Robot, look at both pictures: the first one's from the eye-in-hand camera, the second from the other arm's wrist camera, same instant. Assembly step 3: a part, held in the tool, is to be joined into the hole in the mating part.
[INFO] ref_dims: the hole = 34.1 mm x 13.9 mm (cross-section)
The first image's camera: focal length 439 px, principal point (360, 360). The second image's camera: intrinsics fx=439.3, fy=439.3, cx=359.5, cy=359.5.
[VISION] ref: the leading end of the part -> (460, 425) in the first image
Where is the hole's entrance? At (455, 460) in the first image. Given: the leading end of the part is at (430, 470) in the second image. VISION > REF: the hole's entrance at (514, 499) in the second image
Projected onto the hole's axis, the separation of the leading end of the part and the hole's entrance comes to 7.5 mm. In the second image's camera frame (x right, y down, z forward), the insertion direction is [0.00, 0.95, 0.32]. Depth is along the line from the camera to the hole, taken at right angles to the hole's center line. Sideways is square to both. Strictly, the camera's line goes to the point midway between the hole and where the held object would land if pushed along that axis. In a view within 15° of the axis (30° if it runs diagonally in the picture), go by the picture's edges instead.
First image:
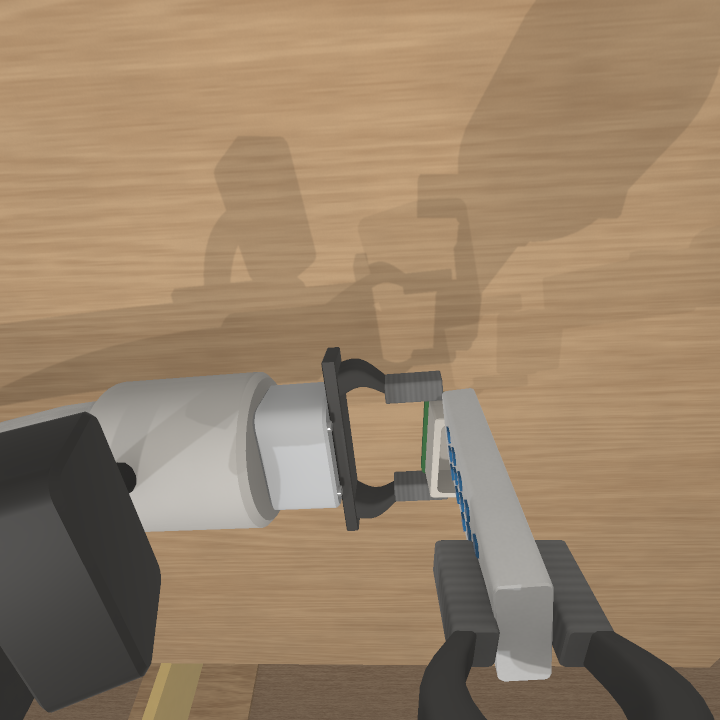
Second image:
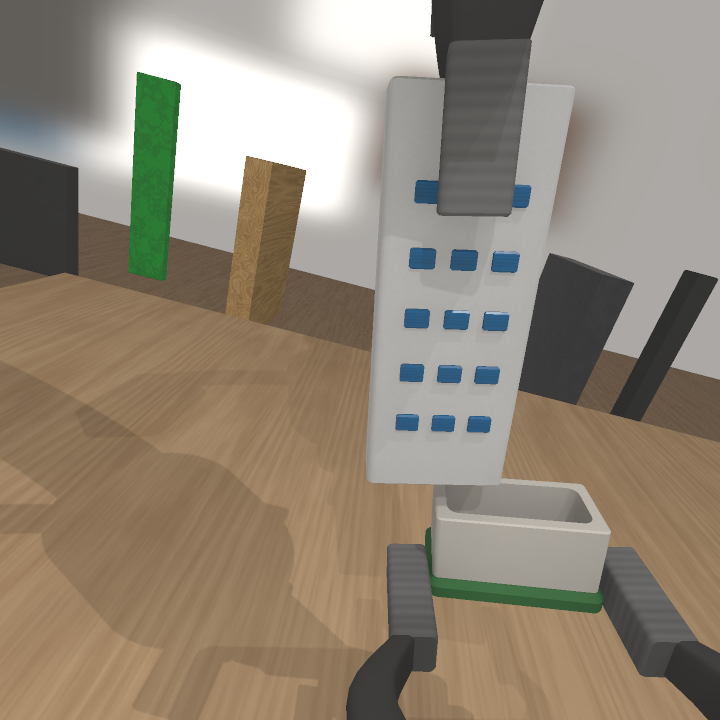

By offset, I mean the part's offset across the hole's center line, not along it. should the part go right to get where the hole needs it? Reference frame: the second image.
yes
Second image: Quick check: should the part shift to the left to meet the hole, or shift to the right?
It should shift to the right.
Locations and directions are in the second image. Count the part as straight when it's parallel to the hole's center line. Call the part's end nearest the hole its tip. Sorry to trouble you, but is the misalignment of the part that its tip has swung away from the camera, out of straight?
Yes
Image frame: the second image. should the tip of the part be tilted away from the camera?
no
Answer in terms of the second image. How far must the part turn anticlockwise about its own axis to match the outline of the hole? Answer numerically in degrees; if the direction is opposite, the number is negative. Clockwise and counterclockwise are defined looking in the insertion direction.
-9
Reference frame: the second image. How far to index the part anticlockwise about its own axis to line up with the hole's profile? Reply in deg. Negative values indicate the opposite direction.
-9
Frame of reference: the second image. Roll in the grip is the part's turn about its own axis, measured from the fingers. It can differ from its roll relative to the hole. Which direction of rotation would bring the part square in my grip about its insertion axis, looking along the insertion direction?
Clockwise
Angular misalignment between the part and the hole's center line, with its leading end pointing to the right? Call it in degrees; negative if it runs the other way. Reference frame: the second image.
-3
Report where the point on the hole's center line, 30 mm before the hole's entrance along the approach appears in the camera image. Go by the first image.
(471, 508)
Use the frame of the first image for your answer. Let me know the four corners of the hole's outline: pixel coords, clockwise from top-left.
(441, 425), (475, 425), (468, 492), (436, 492)
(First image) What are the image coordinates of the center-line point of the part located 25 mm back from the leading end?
(473, 466)
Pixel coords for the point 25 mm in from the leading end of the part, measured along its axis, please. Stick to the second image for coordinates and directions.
(441, 379)
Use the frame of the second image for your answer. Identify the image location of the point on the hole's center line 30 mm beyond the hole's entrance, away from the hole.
(529, 390)
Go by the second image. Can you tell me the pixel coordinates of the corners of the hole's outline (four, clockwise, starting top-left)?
(444, 479), (576, 488), (596, 524), (447, 512)
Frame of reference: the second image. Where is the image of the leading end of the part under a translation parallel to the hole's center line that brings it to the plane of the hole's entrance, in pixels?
(428, 495)
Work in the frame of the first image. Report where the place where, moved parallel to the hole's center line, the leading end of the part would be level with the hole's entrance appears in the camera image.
(456, 415)
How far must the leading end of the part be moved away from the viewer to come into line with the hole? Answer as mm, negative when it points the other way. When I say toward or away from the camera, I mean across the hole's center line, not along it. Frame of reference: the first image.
20.3
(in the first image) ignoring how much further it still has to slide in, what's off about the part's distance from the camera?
it's too close
